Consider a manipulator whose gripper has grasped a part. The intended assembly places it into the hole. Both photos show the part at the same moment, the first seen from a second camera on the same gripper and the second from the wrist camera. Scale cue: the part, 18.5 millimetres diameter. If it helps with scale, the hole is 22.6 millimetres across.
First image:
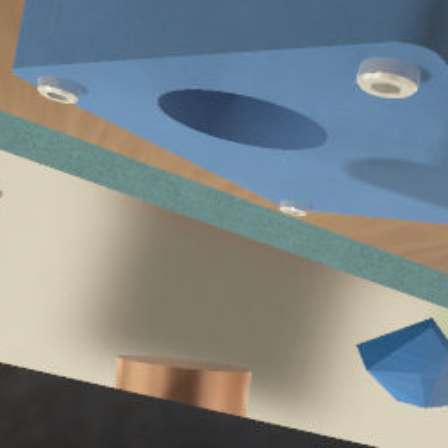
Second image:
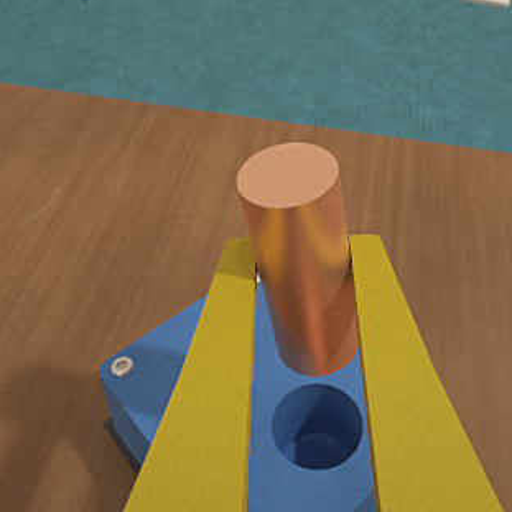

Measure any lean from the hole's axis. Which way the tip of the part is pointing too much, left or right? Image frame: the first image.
It points too much to the left.
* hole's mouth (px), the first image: x=241, y=122
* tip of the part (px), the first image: x=184, y=363
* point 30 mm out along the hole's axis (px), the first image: x=190, y=347
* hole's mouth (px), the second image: x=317, y=424
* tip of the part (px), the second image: x=318, y=339
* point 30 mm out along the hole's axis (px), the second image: x=317, y=346
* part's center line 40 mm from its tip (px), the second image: x=292, y=201
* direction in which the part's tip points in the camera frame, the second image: [0.13, 0.83, 0.55]
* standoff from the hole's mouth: 32.3 mm
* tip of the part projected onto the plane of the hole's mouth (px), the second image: x=318, y=423
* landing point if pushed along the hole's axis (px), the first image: x=239, y=122
